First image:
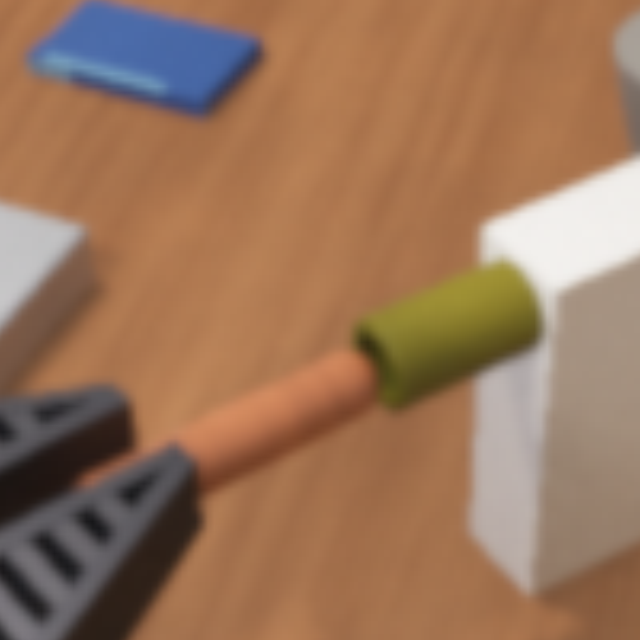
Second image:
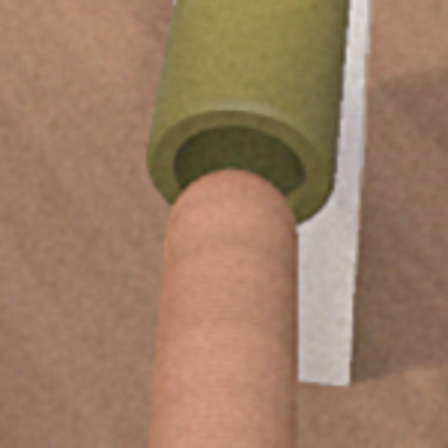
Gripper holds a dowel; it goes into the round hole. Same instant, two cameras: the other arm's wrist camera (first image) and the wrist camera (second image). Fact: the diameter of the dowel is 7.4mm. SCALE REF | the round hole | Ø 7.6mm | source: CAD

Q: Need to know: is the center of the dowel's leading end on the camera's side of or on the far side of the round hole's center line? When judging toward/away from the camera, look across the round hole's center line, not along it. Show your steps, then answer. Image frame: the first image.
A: The first image: tip at (373, 373), round hole at (376, 367)
The second image: tip at (234, 188), round hole at (239, 173)
Let g be the gap along the axis, d the offset away from the first image's camera, and s the offset downward in the first image
s ≈ 0.5 mm
In the first image it looks 0.6 mm out along the axis: 0.92 g + 0.4 d = 0.6
In the second image it looks -0.2 mm across the axis (right is positive): -0.62 d + 0.79 s = -0.2
Solving: g = 0.2 mm, d = 1.0 mm
Answer: far side
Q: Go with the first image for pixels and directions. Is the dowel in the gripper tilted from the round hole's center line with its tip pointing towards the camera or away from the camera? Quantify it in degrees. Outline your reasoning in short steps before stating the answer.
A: If it were straight, the dowel would be seen about 67° from end-on
It's seen about 63° from end-on
Its tail end leans 67 - 63 = 4° towards the camera, so its tip points away from the camera
Answer: away, 4°
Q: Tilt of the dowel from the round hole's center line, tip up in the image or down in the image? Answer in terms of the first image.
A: up
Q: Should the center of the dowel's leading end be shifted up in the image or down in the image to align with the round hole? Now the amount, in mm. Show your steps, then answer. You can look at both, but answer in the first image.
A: Tip at (373, 373), round hole at (376, 367)
Gap along the axis ≈ 0.2 mm
Pushed straight in, it lands at (374, 372)
Its miss has a component of 4.2 px down in the image
Scale that way ≈ 9.3 px/mm
Offset = 4.2 / 9.3 = 0.5 mm
Answer: up, 0.5 mm
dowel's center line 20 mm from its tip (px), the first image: (219, 450)
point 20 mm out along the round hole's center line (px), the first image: (214, 439)
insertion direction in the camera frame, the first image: [0.87, -0.41, 0.26]
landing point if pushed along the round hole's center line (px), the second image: (234, 185)
